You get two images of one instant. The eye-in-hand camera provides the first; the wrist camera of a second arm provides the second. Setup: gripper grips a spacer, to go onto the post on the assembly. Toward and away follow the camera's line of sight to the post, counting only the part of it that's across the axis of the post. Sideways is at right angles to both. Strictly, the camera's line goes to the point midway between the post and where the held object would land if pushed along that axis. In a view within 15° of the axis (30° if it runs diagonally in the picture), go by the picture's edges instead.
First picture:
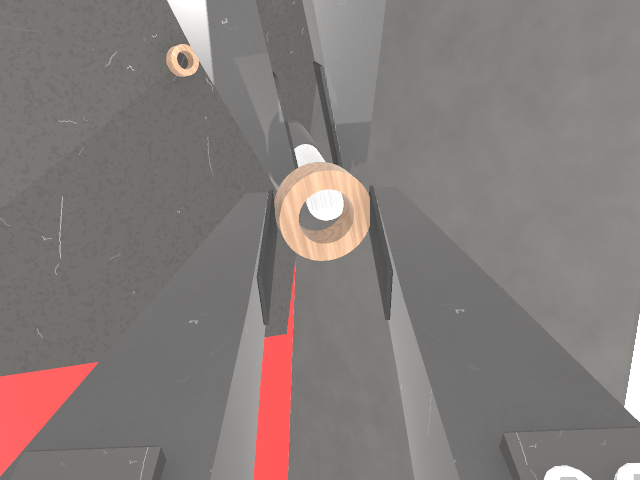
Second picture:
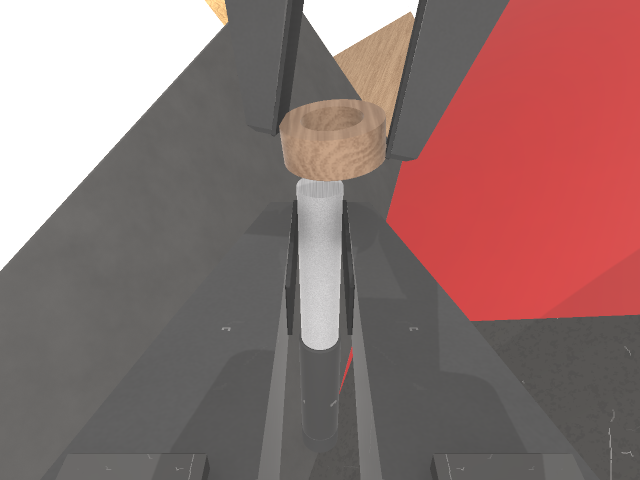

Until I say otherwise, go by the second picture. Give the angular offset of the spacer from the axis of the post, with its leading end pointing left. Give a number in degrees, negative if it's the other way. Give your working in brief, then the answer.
Leading end at (335, 157)
10 mm back along its center line: (332, 121)
If it were straight, that would be at (335, 121)
The difference has a component of 3.7 px left
At about 3.93 px/mm, that's 3.7 / 3.93 = 0.9 mm
Its rear end leans asin(0.9 / 10) = 5° that way, so its leading end points right
Answer: -5
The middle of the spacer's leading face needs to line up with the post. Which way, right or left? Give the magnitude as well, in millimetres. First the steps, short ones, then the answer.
Leading end at (335, 157), post at (319, 185)
Gap along the axis ≈ 10.5 mm
Pushed straight on, it lands at (334, 191)
Its miss has a component of 14.5 px right
Scale that way ≈ 3.54 px/mm
Offset = 14.5 / 3.54 = 4.1 mm
Answer: Left, 4.1 mm
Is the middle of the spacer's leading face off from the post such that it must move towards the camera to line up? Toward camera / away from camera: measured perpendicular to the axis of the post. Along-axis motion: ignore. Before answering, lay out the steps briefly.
The second picture: leading end at (335, 157), post at (319, 185)
The first picture: leading end at (317, 205), post at (327, 201)
Let g be the gap along the axis, d the offset away from the second picture's camera, and s the offset to the right in the second picture
s ≈ 4.1 mm
In the second picture it looks 7.6 mm out along the axis: 0.87 g + 0.5 d - 0.01 s = 7.6
In the first picture it looks -0.1 mm out along the axis: 0.34 g + 0.91 d - 0.25 s = -0.1
Solving: g = 10.4 mm, d = -2.9 mm
Answer: No
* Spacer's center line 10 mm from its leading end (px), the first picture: (326, 216)
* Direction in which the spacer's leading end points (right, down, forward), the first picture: [-0.24, -0.36, 0.90]
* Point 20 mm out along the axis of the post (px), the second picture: (319, 118)
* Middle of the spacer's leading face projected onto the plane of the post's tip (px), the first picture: (313, 195)
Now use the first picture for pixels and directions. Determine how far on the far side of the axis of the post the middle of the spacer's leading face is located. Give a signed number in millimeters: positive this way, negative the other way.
-3.8
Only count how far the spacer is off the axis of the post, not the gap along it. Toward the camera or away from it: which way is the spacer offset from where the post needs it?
Toward
